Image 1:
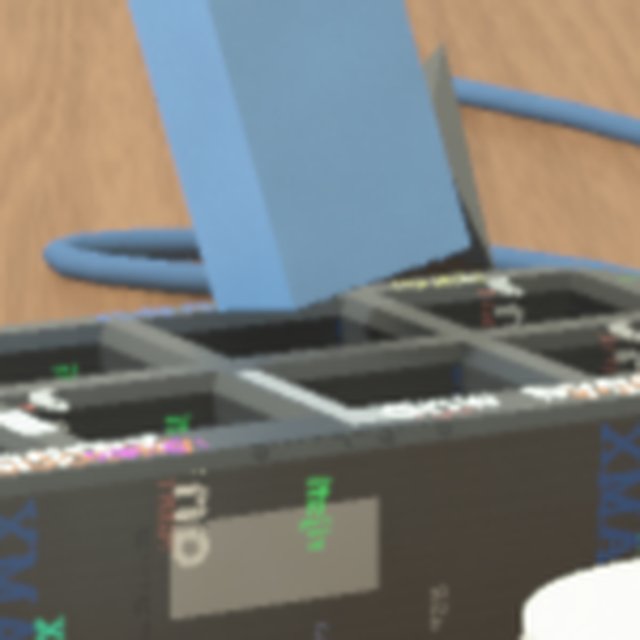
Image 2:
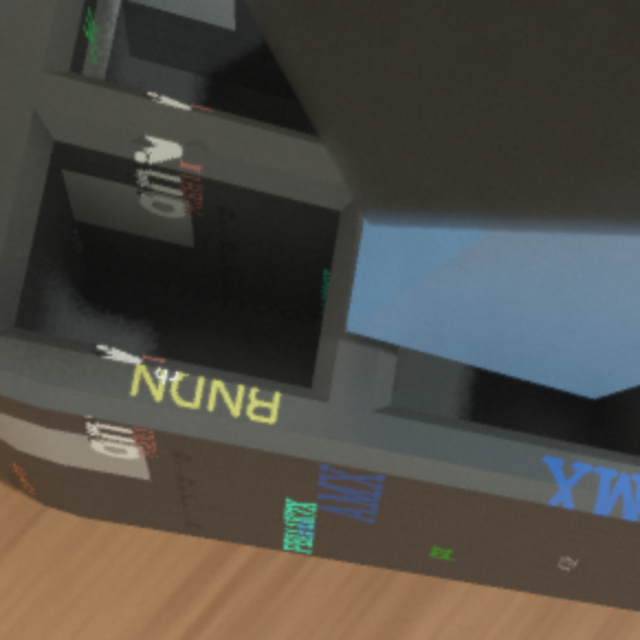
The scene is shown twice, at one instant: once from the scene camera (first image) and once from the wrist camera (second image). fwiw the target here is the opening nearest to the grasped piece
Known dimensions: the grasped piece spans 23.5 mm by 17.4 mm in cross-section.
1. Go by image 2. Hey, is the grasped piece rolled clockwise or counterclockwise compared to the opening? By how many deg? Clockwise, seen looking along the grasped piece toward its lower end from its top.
Counterclockwise, 1 deg

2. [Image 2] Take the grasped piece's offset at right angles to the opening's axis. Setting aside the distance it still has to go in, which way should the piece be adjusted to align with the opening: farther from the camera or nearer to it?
Nearer

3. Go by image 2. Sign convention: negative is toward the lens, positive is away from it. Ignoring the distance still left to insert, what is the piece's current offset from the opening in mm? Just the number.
2

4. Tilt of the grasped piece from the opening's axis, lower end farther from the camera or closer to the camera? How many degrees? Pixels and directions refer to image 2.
Farther, 10 deg

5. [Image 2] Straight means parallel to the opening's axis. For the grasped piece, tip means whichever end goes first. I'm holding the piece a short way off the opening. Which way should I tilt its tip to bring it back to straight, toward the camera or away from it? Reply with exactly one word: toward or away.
toward

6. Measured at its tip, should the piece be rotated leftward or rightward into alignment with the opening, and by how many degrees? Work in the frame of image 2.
Rightward, 14°

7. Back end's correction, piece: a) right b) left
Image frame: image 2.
b

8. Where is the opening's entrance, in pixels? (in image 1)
(289, 326)

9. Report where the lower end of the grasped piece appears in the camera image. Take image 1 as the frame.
(344, 279)

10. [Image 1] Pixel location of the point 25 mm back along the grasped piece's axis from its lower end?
(281, 57)

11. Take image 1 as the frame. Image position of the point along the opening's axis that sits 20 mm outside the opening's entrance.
(290, 146)

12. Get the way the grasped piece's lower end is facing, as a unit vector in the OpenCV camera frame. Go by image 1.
[0.25, 0.91, 0.34]

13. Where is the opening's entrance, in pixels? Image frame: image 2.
(534, 338)

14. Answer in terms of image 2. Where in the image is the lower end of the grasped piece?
(490, 274)

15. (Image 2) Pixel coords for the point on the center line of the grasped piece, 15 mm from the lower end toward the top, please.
(546, 240)

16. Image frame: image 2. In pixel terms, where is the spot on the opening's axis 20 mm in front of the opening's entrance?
(574, 242)

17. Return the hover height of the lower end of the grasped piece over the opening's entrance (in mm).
5 mm

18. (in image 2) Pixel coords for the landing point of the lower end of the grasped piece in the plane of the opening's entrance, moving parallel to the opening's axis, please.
(482, 298)

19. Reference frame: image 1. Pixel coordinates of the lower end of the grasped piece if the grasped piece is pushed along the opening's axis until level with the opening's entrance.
(343, 327)
